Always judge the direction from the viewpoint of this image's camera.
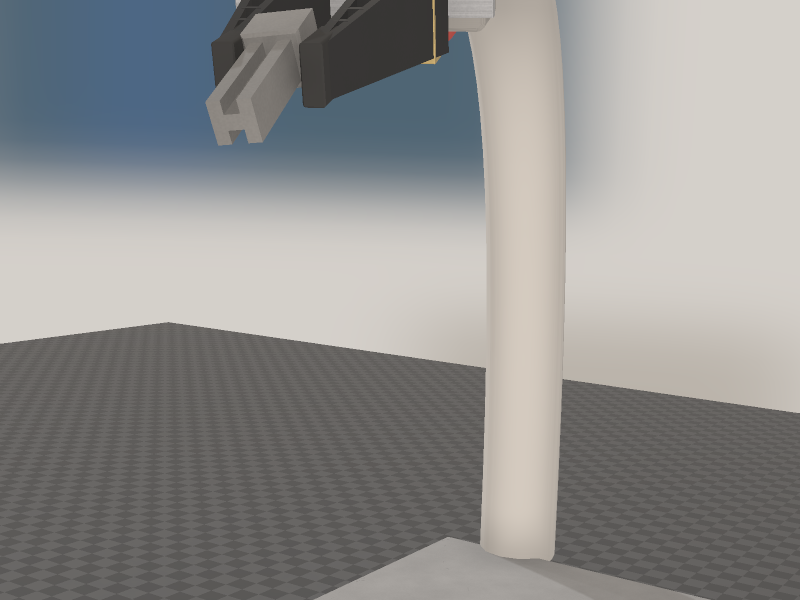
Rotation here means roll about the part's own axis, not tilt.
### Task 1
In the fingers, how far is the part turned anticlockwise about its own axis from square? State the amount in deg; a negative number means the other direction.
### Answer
6
